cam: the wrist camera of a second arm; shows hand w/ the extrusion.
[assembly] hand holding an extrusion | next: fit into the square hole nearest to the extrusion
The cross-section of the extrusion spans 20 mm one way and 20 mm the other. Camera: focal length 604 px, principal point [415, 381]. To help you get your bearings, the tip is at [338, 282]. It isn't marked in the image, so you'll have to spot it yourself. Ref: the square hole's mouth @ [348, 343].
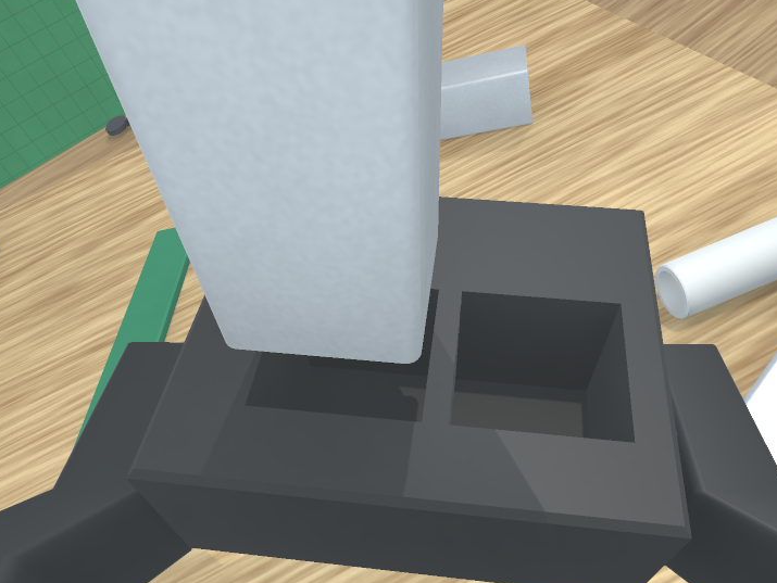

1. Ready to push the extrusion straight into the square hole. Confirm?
Yes. It's lined up and straight, so slide it straight in.
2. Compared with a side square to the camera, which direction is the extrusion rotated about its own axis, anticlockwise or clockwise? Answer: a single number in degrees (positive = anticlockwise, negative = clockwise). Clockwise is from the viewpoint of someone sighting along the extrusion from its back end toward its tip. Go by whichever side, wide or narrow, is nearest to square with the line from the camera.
-18
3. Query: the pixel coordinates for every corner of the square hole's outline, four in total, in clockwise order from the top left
[287, 277], [439, 289], [421, 422], [244, 405]
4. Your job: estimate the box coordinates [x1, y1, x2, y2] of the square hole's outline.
[244, 277, 439, 422]
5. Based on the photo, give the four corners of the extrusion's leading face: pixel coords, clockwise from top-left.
[271, 215], [439, 226], [419, 365], [221, 347]
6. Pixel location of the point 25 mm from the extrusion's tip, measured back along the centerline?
[298, 46]
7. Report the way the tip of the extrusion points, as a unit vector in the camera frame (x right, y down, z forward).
[0.01, 0.57, 0.82]
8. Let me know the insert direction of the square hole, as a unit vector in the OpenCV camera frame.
[0.01, 0.57, 0.82]
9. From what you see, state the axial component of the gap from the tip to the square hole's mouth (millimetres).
10.6 mm
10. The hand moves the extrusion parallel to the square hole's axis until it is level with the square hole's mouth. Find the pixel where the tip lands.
[348, 343]
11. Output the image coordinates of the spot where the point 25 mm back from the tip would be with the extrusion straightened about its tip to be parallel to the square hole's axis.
[299, 46]
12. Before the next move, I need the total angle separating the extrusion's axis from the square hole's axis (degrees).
0°
